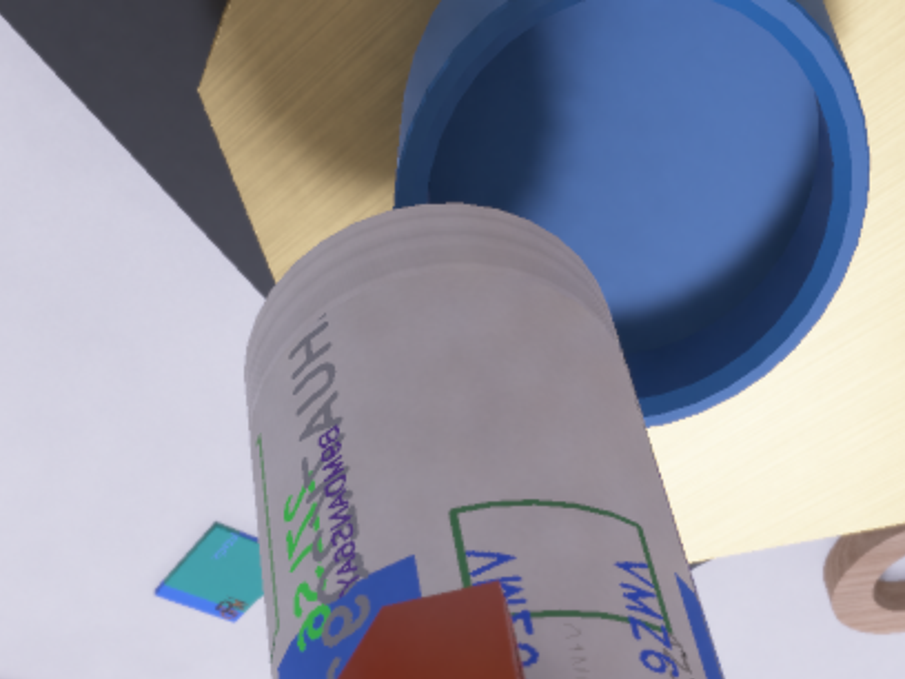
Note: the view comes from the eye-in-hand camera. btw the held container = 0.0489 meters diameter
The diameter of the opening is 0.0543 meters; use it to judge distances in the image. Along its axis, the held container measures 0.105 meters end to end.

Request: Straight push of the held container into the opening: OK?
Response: No. Swing the held container's rear end 9° to the left and 8° toward the viewer, pivoting on its leading end. Shift the held container 26.9 mm to the right and 8.1 mm toward the viewer. Then push it straight in.
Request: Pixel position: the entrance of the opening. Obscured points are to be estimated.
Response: (627, 231)
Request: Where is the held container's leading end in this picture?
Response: (429, 369)
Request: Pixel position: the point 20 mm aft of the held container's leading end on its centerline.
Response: (450, 478)
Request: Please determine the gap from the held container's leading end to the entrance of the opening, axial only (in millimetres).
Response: 16.7
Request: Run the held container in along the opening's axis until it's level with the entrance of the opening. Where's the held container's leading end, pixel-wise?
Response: (433, 300)
